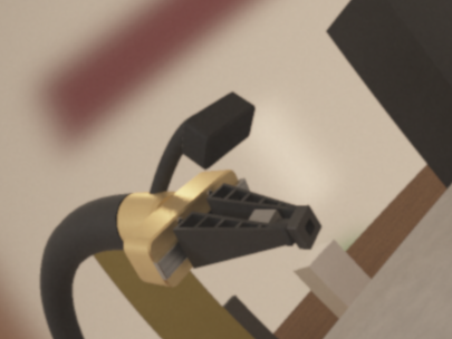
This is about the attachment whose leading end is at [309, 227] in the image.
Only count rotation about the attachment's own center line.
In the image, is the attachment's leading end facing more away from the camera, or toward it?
Toward

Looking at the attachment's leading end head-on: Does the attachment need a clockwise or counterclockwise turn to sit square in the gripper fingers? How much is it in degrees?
Clockwise, 12°
